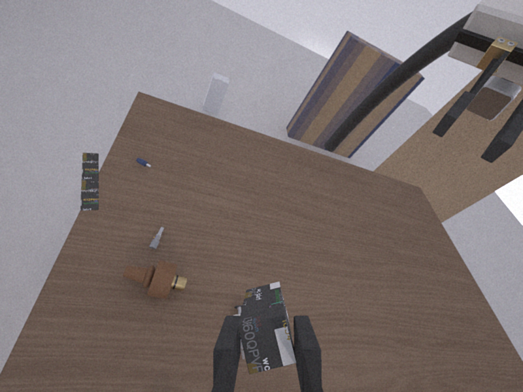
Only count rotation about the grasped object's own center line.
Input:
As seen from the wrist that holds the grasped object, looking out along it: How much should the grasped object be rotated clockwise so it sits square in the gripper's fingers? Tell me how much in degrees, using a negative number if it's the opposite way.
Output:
14

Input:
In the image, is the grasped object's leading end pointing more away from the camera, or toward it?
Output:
away

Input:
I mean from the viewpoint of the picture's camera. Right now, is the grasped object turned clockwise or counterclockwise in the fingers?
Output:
counterclockwise
